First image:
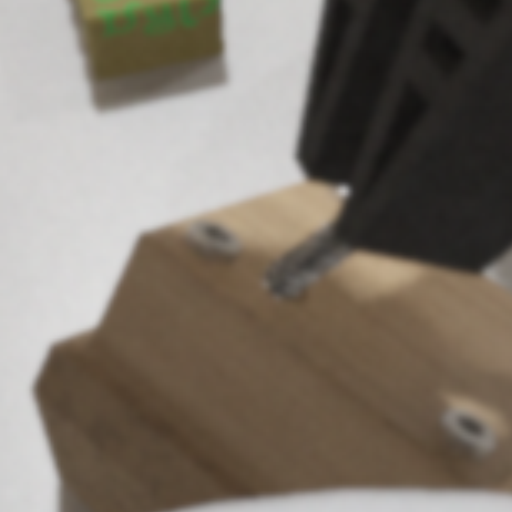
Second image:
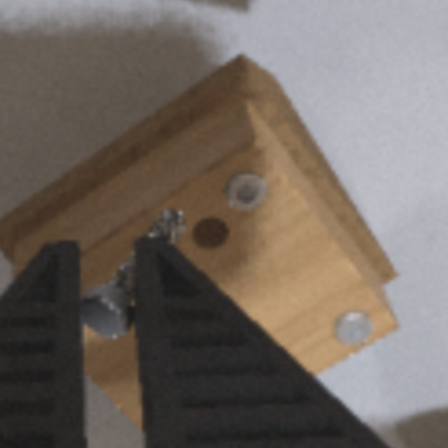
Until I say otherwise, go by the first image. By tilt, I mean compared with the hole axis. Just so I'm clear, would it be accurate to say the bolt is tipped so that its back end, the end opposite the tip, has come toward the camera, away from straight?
Yes
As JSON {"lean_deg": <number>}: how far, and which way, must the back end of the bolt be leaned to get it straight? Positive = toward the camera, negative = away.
{"lean_deg": -21.1}
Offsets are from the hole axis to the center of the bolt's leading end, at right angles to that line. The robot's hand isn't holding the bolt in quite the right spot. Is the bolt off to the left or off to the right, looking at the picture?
It's off to the left.
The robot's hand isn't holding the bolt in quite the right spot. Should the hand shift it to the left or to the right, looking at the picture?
It should shift it to the right.
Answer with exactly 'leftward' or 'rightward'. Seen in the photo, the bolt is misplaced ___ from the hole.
leftward
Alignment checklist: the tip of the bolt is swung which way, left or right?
left
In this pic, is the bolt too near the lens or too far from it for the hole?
Too near
